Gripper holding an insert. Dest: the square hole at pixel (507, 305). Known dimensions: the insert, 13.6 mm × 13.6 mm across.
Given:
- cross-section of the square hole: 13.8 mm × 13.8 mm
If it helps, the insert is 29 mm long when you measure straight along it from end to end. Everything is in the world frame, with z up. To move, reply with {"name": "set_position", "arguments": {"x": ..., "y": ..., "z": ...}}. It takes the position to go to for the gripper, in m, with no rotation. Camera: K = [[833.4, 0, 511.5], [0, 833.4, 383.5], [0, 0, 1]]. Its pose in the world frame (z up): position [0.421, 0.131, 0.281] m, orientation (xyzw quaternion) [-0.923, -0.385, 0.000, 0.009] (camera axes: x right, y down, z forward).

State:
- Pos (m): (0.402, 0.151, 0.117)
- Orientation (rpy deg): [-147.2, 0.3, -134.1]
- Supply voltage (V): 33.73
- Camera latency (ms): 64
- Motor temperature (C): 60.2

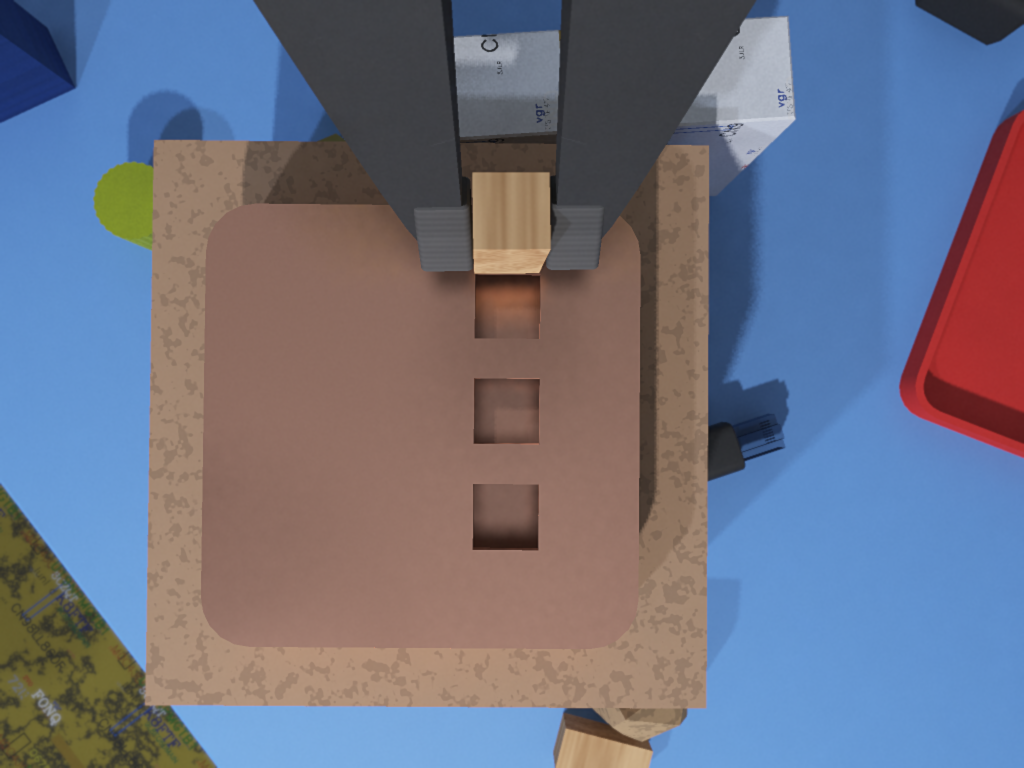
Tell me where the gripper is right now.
(0.402, 0.151, 0.117)
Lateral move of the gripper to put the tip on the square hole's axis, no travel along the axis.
{"name": "set_position", "arguments": {"x": 0.412, "y": 0.142, "z": 0.117}}
